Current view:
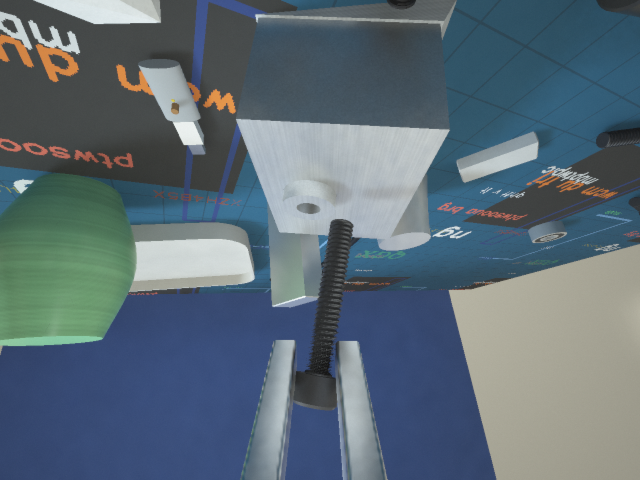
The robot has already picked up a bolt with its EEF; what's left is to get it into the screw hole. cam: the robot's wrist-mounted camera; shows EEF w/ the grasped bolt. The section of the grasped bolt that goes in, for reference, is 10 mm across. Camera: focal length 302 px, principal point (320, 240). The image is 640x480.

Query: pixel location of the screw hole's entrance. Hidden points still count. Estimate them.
(308, 208)
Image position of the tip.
(342, 223)
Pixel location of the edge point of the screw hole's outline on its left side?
(296, 207)
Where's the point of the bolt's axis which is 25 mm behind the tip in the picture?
(332, 282)
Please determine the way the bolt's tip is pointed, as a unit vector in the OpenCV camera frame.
[0.17, -0.92, 0.36]
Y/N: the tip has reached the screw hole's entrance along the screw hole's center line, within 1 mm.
No
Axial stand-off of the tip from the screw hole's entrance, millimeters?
6.5 mm
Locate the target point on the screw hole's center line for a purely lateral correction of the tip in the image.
(307, 222)
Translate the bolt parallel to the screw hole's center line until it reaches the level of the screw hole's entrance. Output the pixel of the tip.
(342, 209)
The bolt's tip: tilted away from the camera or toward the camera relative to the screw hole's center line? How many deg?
1° away
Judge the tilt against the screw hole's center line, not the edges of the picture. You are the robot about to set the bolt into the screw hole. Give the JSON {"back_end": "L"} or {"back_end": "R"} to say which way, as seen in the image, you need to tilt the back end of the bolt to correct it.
{"back_end": "R"}
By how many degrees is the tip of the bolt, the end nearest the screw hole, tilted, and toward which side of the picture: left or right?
5° to the right
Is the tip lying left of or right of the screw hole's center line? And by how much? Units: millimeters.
14.6 mm right
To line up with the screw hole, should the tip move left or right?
Left
